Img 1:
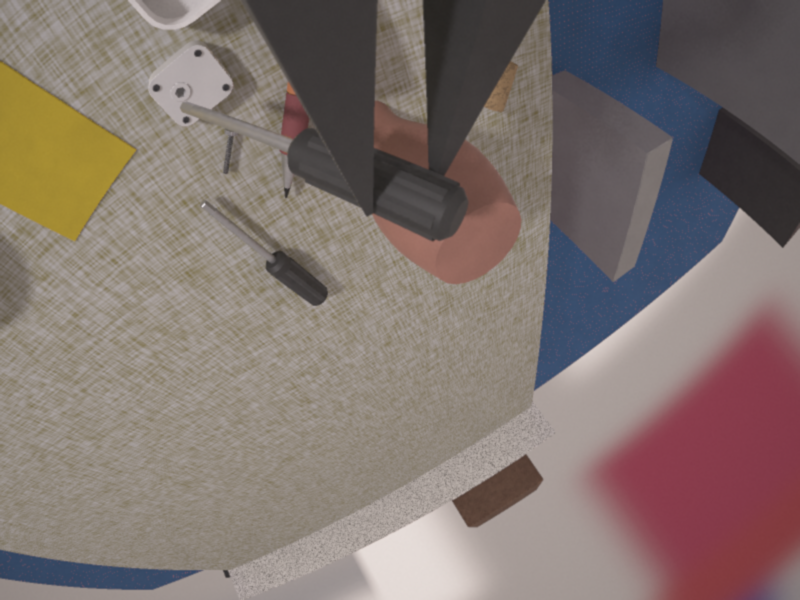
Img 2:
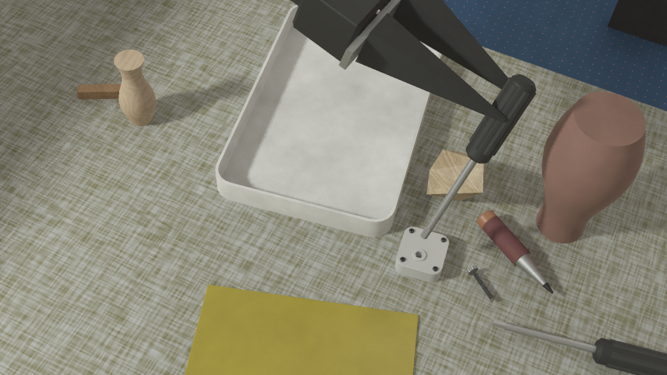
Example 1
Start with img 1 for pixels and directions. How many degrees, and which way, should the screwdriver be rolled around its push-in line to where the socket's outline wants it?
15° counterclockwise.
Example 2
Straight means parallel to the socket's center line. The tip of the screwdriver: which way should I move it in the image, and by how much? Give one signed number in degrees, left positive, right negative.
-31°
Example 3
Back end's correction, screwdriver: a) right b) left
b
